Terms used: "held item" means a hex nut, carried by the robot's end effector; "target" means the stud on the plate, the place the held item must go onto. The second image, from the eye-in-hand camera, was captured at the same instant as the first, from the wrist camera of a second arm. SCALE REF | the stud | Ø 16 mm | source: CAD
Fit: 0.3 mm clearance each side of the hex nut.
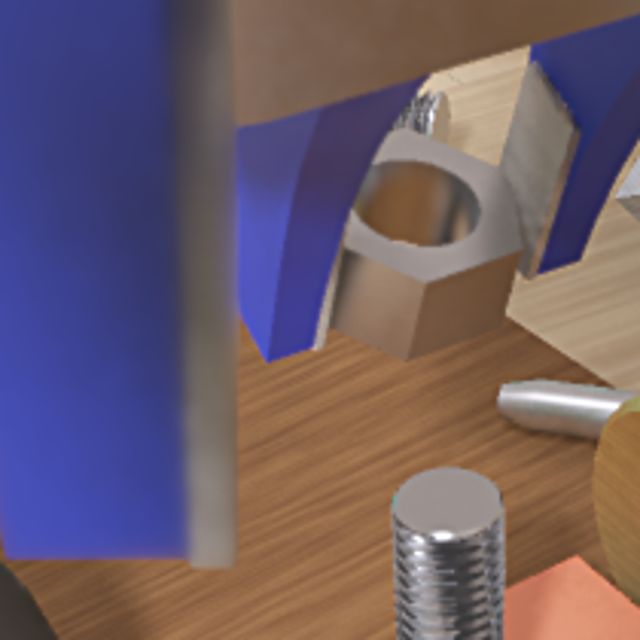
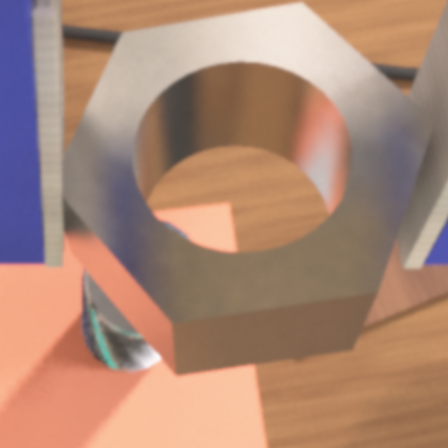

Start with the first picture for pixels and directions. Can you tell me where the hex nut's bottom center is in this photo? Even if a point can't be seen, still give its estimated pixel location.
x=396, y=283
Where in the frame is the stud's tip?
x=447, y=500
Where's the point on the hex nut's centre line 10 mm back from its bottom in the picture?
x=410, y=224
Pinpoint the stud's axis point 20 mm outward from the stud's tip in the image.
x=445, y=383
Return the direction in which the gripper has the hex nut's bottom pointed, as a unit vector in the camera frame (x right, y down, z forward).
[-0.13, 0.67, 0.74]
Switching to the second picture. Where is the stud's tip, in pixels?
x=145, y=276
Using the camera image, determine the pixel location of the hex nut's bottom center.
x=235, y=227
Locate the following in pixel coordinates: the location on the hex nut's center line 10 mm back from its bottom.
x=239, y=174
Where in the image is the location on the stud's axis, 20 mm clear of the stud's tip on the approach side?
x=157, y=243
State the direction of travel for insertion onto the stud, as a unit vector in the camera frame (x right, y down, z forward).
[0.00, 0.20, 0.98]
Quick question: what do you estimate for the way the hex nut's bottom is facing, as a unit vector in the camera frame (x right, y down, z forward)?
[0.11, 0.40, 0.91]
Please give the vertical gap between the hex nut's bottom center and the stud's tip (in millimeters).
37
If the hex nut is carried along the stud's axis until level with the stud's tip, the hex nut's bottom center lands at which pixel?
x=190, y=293
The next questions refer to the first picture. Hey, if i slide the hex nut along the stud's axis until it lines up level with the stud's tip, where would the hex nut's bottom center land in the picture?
x=404, y=504
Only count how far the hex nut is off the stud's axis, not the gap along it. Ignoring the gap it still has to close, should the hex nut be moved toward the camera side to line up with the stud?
No
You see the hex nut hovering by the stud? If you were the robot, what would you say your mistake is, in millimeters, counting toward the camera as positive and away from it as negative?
+1 mm
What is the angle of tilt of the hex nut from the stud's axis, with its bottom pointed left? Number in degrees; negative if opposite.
+11
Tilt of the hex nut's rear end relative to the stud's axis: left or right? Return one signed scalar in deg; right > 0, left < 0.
+11
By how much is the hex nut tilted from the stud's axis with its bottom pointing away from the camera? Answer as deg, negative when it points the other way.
+8
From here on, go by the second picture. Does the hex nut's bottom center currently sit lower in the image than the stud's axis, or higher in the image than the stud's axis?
lower
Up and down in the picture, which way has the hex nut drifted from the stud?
Down
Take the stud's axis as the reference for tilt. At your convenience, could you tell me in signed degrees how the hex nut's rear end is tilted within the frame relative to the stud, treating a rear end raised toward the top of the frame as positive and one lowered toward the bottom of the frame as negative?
+12°
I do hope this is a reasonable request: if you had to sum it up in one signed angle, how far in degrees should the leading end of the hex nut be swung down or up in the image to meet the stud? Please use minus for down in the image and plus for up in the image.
+12°
